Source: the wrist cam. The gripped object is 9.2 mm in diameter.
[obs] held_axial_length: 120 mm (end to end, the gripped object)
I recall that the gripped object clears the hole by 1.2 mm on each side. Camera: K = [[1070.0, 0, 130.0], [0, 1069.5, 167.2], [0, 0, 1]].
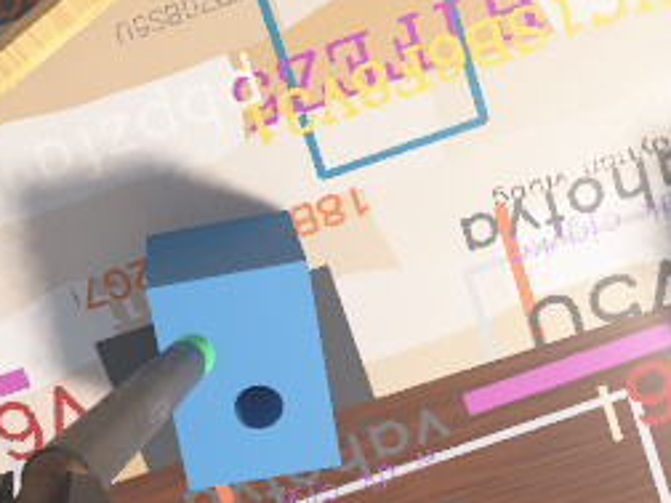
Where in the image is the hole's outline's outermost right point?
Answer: (283, 404)
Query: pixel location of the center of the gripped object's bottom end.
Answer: (193, 354)
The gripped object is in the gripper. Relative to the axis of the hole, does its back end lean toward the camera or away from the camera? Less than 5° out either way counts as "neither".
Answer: Toward
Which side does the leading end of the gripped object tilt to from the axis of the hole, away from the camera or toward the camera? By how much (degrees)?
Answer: Away, 20°
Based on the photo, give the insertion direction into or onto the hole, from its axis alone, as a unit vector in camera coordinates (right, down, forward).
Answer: [0.02, -0.29, 0.96]
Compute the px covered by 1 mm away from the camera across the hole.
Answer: 3.8
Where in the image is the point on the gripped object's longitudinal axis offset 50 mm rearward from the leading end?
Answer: (145, 400)
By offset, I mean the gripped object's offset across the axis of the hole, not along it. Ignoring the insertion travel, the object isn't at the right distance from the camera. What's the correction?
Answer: Move it farther from the camera.
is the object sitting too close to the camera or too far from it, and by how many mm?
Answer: too close to the camera, 26 mm
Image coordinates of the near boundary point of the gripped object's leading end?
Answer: (191, 337)
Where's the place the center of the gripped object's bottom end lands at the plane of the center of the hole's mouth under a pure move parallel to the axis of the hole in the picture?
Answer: (189, 312)
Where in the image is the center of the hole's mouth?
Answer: (258, 407)
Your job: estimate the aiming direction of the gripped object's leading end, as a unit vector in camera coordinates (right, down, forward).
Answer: [0.22, 0.02, 0.98]
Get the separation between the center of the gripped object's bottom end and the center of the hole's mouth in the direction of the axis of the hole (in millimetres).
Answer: 21 mm
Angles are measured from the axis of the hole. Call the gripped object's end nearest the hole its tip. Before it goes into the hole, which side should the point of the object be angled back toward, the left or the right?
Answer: It should be angled back toward the left.
